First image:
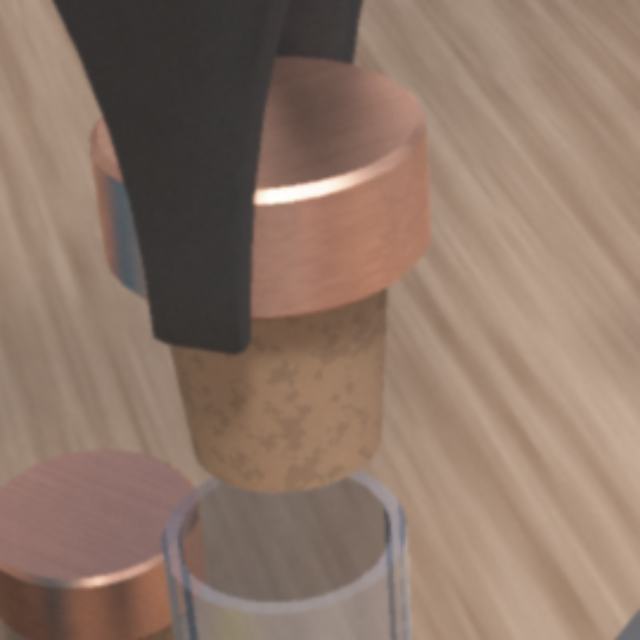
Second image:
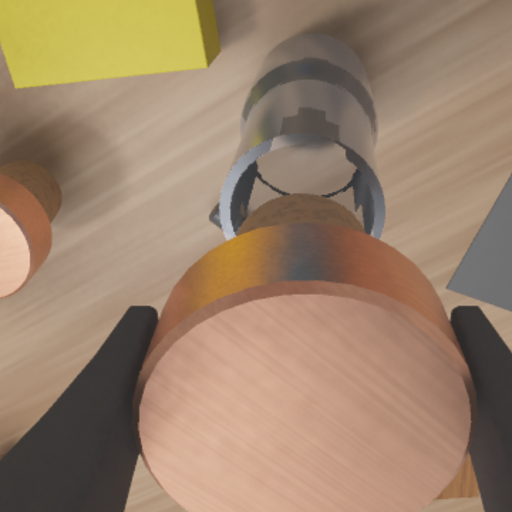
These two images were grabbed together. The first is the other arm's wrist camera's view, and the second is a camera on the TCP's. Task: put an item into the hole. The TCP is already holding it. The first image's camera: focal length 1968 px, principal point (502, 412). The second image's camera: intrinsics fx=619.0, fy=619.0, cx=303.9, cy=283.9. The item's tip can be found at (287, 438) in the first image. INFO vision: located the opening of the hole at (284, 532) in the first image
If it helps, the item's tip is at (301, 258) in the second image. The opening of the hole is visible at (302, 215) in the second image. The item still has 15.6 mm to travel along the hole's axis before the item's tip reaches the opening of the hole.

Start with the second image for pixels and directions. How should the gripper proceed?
Swing the item's tail end 2° left, pivoting on its tip. Move the item 0.5 mm left and 1.4 mm to the near side. Then slide it straight in.
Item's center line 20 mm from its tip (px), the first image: (275, 304)
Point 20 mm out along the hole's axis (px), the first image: (274, 411)
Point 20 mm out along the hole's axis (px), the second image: (298, 263)
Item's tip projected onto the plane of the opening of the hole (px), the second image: (304, 221)
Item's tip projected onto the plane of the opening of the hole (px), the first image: (295, 531)
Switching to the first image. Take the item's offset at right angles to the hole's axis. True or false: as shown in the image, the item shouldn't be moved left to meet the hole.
False
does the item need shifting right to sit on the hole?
no
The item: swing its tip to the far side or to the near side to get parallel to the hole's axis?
Far side
